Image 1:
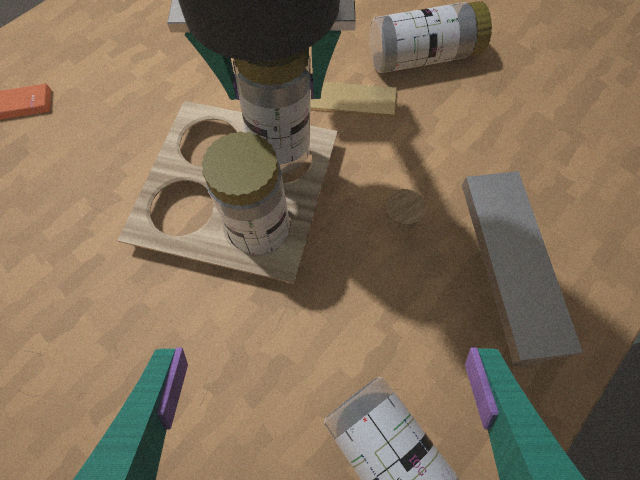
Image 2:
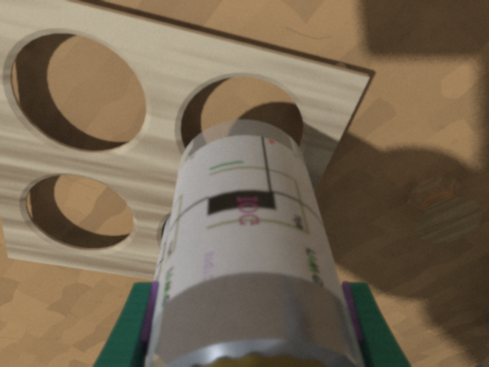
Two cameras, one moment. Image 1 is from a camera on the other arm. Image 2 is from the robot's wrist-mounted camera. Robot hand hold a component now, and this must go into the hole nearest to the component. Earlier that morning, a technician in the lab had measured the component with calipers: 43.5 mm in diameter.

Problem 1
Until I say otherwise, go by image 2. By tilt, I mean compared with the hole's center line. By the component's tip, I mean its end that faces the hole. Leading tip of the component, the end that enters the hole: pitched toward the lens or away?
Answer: Away
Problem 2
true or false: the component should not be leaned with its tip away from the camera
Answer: true
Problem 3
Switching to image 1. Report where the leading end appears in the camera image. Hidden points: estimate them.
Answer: (279, 150)
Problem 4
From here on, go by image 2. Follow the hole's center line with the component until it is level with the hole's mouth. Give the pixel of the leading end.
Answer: (242, 147)
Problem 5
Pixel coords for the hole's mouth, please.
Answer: (242, 136)
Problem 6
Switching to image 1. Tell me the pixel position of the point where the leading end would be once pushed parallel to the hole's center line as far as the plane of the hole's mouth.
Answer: (281, 162)
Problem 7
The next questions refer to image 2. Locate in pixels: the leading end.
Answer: (242, 173)
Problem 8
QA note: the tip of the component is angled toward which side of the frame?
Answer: Left
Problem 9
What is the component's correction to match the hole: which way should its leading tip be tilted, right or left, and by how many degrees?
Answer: Right, 2.2 degrees
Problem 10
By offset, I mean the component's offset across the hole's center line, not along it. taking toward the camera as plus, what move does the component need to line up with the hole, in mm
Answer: +5.2 mm
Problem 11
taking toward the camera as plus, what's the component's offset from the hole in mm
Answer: -5.2 mm
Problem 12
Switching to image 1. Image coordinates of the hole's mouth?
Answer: (281, 156)
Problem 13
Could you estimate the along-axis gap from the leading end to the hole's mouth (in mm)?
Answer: 15.5
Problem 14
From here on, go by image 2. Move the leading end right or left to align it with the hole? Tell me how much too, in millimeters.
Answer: 0.1 mm left
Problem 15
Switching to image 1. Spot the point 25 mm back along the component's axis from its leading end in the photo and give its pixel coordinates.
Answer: (277, 126)
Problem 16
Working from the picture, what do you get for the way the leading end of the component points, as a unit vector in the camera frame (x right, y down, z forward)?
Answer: [-0.03, 0.46, 0.89]
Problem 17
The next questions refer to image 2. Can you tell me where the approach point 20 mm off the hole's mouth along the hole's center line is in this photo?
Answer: (241, 169)
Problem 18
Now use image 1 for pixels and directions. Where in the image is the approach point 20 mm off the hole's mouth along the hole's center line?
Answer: (279, 140)
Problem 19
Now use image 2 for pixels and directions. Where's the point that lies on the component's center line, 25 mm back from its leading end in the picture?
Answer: (245, 220)
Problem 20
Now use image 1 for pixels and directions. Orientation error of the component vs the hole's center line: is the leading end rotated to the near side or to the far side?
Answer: Near side
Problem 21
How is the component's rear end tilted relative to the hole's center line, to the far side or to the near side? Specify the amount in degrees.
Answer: 2.9° to the far side
